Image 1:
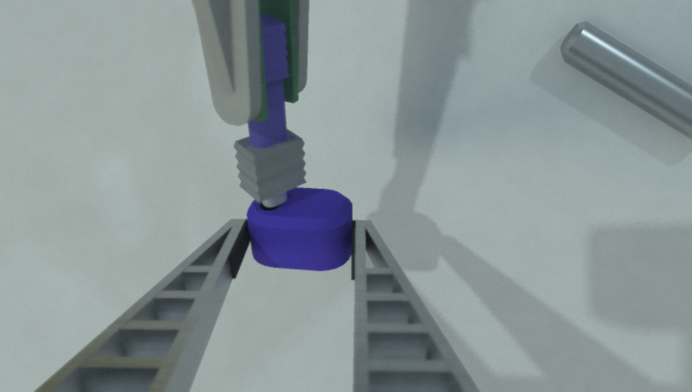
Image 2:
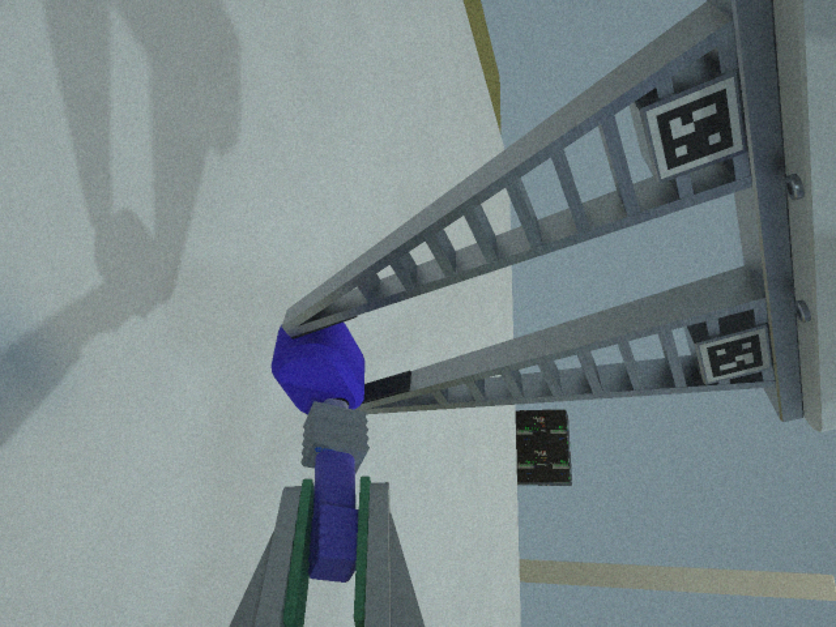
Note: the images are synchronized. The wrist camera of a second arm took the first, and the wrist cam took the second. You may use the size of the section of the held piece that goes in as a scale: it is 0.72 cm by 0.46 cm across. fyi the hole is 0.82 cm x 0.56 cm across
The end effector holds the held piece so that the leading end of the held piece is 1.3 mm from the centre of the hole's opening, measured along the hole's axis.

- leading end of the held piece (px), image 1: (274, 200)
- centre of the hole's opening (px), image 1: (271, 202)
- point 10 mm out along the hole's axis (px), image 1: (267, 171)
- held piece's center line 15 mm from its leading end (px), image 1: (270, 154)
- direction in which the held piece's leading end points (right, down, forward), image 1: [-0.01, 0.81, 0.58]
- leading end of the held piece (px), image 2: (335, 404)
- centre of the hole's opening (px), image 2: (335, 405)
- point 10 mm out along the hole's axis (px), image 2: (332, 433)
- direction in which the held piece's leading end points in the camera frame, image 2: [-0.11, -0.59, 0.80]
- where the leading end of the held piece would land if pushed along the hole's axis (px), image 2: (335, 401)
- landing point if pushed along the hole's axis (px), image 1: (275, 204)
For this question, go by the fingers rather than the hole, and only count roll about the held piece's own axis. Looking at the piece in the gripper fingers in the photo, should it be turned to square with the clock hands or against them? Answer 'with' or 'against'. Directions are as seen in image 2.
against
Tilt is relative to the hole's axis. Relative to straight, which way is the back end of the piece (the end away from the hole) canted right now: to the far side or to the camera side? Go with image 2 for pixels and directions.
Camera side
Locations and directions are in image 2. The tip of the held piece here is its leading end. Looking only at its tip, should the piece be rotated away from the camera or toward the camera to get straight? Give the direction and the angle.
Toward the camera, 4°
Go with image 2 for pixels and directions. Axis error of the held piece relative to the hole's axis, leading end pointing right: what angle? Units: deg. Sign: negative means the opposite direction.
-3
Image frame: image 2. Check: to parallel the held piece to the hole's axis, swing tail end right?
no
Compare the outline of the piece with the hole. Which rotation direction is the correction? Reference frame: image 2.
Counterclockwise
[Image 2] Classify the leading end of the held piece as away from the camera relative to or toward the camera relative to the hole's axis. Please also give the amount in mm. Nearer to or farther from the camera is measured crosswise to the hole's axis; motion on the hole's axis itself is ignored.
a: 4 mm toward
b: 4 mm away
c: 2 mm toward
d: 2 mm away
c
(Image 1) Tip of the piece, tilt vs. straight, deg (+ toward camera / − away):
-5°
